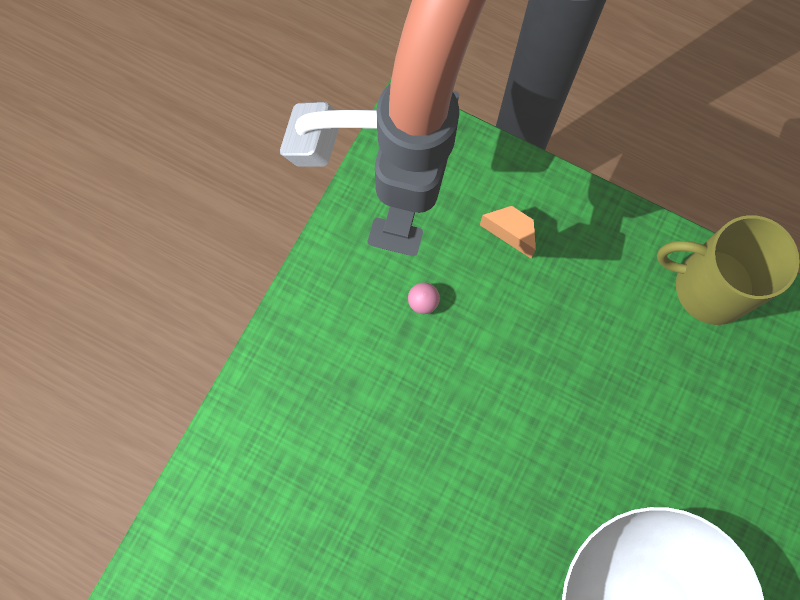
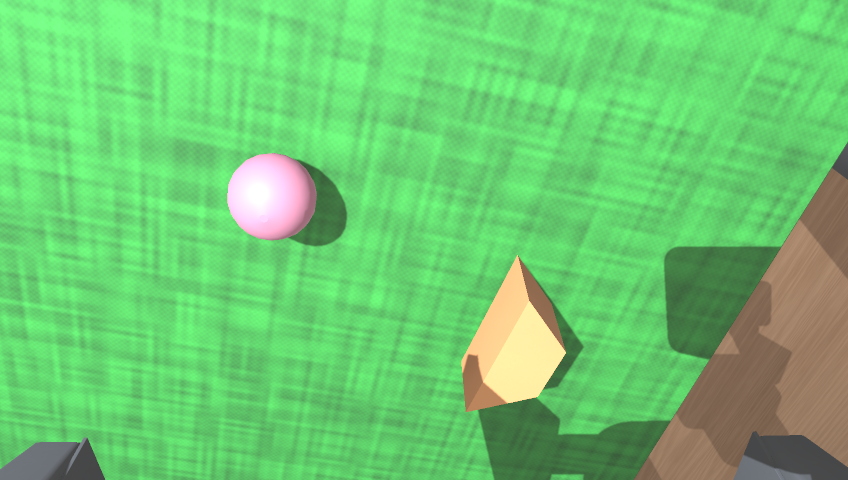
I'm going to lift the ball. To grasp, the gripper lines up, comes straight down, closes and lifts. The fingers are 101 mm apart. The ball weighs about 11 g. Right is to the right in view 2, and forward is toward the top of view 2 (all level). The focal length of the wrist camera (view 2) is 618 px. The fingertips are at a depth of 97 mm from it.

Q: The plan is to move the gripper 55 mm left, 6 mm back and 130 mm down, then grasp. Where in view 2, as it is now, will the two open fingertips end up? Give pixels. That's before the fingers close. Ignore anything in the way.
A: (109, 158) and (406, 156)

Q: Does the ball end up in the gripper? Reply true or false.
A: false

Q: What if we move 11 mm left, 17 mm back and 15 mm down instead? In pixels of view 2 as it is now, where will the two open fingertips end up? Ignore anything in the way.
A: (98, 457) and (625, 452)

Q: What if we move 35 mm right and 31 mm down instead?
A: (340, 333) and (843, 329)
